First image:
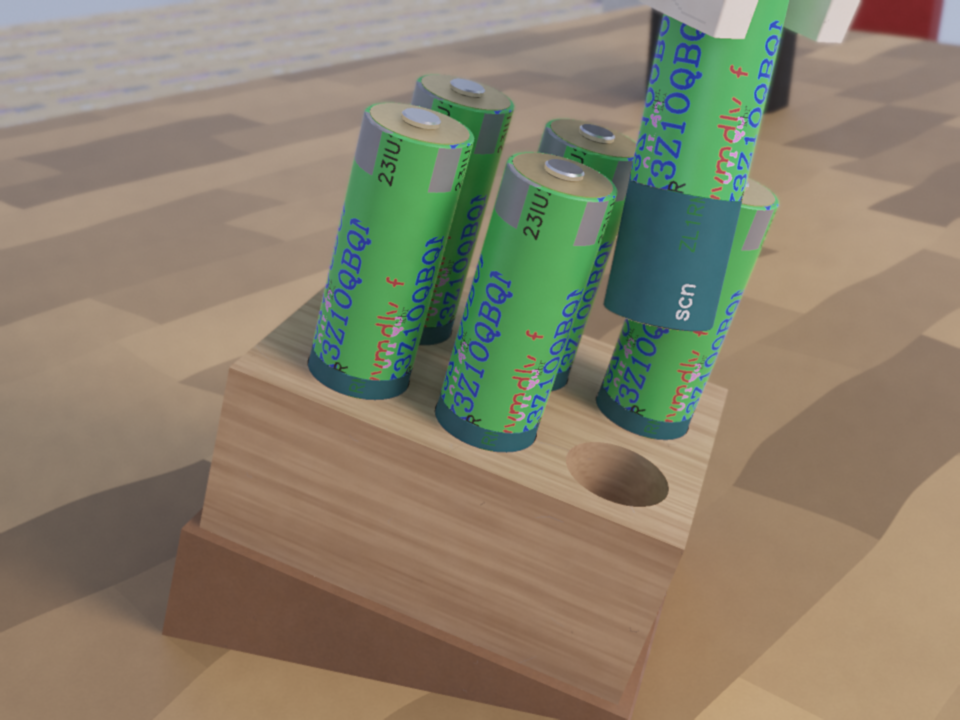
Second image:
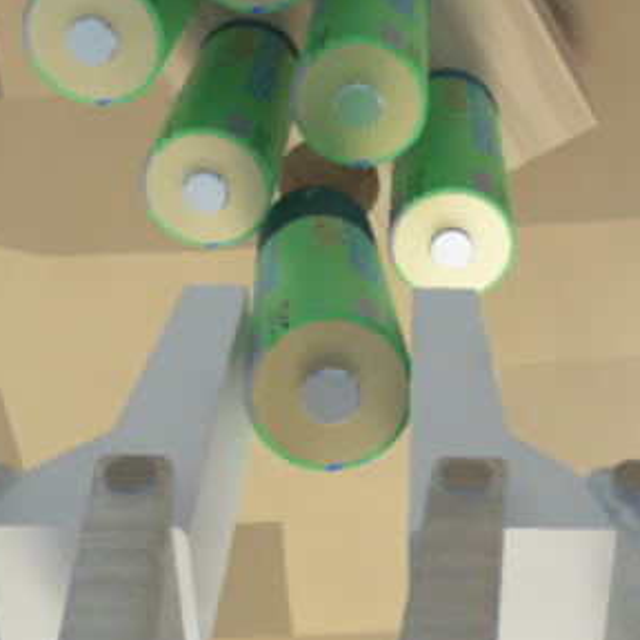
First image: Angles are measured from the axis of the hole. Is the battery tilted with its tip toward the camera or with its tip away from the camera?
It's tilted 13° with its tip toward the camera.

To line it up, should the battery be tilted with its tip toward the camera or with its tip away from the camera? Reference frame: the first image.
Tilt it 13° with its tip away from the camera.

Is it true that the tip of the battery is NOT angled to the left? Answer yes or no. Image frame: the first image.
yes

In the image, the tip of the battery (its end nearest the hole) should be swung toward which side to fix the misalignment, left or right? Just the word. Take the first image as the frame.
left

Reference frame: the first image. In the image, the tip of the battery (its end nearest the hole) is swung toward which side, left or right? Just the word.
right

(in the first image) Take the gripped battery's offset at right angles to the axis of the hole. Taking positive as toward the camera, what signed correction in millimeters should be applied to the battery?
+2.1 mm

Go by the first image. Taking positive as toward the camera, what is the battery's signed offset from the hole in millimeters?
-2.1 mm

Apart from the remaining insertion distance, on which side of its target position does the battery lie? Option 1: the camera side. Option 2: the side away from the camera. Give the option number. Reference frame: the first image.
2

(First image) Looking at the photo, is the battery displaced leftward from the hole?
Yes

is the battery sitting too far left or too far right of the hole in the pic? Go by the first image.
too far left
